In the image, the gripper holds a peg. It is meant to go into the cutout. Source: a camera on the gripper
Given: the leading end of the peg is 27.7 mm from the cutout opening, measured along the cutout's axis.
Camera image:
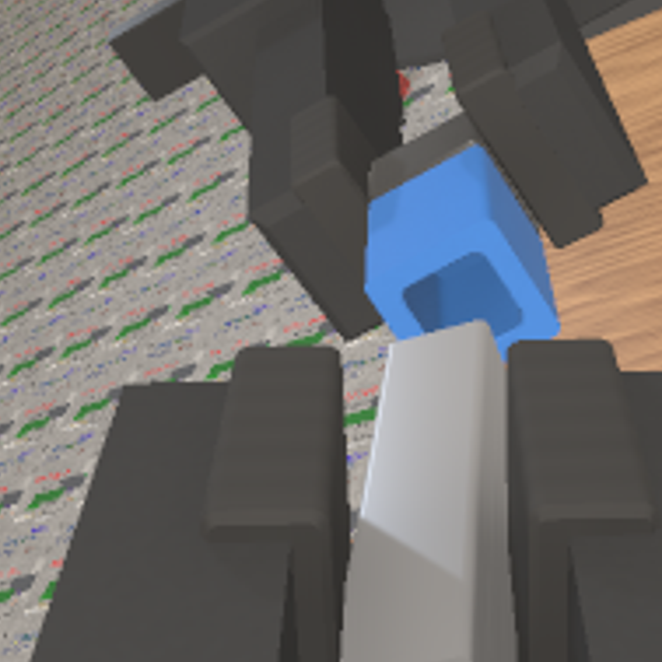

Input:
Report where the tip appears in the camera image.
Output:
(452, 377)
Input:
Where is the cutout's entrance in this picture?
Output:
(463, 308)
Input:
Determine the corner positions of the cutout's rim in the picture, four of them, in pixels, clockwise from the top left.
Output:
(398, 293), (480, 249), (527, 323), (446, 365)
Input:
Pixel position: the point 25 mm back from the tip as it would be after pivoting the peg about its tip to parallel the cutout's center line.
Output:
(469, 620)
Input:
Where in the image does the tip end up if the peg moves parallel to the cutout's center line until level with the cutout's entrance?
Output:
(441, 213)
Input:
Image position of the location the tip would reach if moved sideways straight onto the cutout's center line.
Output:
(479, 491)
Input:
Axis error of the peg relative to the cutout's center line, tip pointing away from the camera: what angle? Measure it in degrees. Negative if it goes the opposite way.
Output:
2
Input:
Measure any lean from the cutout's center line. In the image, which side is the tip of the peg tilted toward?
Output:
Right
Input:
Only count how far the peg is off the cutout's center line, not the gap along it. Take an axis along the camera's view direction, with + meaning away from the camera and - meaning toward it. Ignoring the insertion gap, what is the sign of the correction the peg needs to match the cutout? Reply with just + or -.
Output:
+
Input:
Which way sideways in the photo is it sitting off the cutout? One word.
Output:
left
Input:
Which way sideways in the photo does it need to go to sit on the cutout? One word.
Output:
right
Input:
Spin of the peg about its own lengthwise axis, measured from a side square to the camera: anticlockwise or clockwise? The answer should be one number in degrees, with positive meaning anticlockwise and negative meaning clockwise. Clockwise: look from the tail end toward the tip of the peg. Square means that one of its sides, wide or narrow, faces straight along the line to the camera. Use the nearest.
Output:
24
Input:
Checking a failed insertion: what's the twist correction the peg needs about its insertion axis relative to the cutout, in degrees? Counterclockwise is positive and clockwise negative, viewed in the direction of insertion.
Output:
11°
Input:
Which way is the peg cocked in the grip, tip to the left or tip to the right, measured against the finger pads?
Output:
Right
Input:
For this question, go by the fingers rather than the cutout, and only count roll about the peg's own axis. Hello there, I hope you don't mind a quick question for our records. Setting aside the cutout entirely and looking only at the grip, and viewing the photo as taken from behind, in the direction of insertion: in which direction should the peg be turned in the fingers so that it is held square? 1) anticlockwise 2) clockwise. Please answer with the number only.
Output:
2
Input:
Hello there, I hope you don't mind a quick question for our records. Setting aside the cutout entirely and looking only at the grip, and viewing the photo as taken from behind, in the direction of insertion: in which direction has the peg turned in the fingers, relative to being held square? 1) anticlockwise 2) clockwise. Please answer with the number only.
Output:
1
